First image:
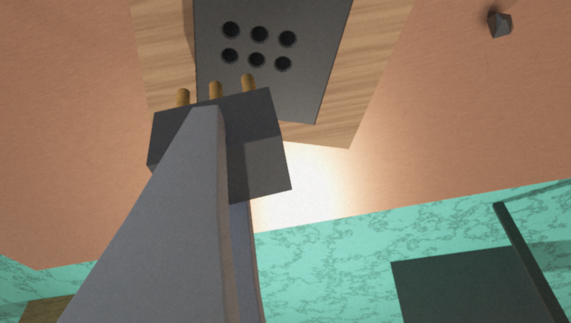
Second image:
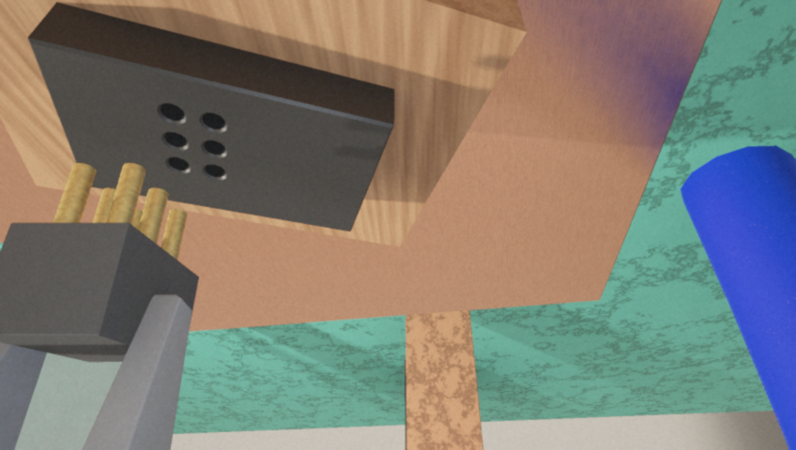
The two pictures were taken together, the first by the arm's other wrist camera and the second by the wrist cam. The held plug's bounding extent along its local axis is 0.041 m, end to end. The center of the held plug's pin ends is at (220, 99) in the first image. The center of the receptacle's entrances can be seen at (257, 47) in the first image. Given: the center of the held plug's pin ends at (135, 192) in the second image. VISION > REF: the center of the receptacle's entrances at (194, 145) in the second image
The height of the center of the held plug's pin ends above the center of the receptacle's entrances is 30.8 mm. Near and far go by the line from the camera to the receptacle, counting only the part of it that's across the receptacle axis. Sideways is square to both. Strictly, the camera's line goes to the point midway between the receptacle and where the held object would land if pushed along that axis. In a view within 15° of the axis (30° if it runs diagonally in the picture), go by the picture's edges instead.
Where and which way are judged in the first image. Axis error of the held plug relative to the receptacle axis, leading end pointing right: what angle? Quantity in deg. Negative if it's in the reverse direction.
-10
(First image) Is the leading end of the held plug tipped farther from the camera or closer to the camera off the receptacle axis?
farther
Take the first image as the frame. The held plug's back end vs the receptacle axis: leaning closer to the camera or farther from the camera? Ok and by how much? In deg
4 degrees closer
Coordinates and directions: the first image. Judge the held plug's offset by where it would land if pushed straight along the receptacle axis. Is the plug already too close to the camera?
No
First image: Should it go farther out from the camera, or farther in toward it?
Farther in toward the camera, 7.5 mm.
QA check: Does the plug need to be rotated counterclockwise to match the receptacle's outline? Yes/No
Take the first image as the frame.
No
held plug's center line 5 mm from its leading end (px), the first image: (220, 107)
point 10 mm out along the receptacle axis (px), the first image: (256, 59)
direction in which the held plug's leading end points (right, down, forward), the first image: [-0.18, -0.71, 0.68]
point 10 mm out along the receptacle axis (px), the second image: (186, 168)
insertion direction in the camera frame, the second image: [0.00, -0.82, 0.58]
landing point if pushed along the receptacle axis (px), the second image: (169, 113)
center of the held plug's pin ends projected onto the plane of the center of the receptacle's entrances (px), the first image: (229, 57)
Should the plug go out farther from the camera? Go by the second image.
Yes
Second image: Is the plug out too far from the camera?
No
